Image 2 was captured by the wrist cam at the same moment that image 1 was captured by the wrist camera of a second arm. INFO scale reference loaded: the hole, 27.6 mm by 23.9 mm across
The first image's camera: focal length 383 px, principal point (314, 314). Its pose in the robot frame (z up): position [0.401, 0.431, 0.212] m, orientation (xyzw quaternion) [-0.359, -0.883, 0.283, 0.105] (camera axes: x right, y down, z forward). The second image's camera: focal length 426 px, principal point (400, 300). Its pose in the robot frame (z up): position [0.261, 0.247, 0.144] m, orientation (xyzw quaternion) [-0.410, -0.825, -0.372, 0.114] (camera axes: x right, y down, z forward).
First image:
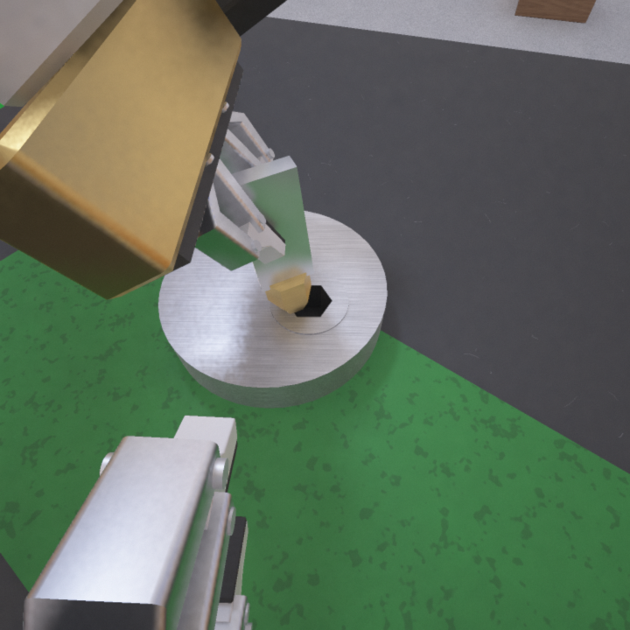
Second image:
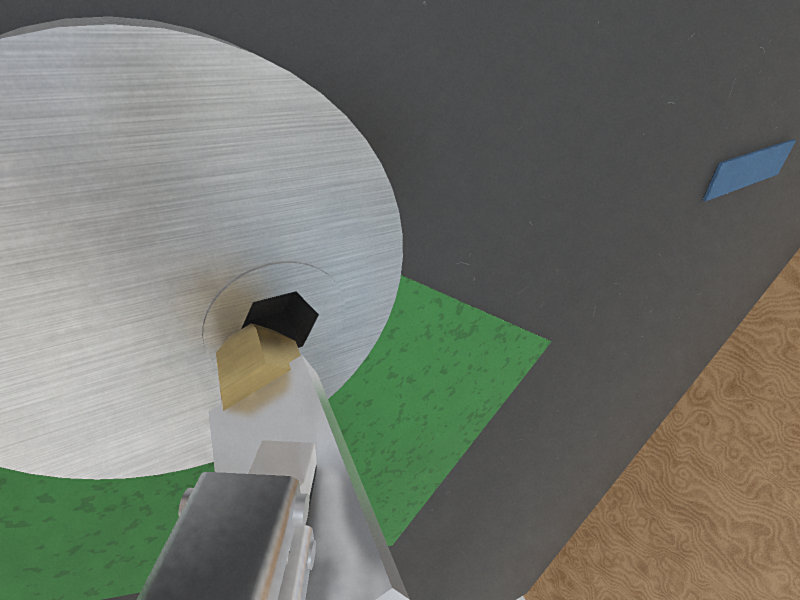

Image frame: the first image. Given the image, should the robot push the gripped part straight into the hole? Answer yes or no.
No. Tilt the gripped part's tail end 5° to the right, pivoting on its tip. Roll it 23° clockwise, as seen from its tail end. Move the gripped part 9.9 mm to the right and 1.9 mm away from the viewer. Then push it straight in.
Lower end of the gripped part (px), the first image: (292, 303)
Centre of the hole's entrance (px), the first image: (309, 300)
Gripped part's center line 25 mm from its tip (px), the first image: (285, 274)
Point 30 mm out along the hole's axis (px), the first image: (307, 266)
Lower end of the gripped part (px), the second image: (252, 343)
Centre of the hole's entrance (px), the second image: (279, 325)
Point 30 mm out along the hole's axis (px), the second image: (310, 385)
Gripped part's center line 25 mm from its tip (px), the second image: (266, 396)
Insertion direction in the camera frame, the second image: [-0.49, -0.52, 0.70]
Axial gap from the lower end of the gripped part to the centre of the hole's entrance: 1.0 mm
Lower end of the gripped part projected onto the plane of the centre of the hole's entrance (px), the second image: (251, 341)
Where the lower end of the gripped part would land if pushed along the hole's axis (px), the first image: (292, 304)
